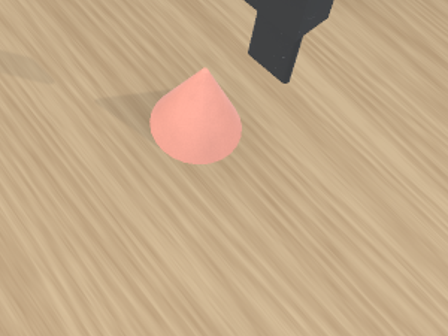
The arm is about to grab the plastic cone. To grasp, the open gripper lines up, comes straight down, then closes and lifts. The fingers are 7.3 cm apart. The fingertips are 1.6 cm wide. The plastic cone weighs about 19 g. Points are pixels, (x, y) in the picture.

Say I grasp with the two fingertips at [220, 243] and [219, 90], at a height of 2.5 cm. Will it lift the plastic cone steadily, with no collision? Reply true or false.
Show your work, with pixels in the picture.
Way in: a finger hits the plastic cone at [206, 70].
Answer: false
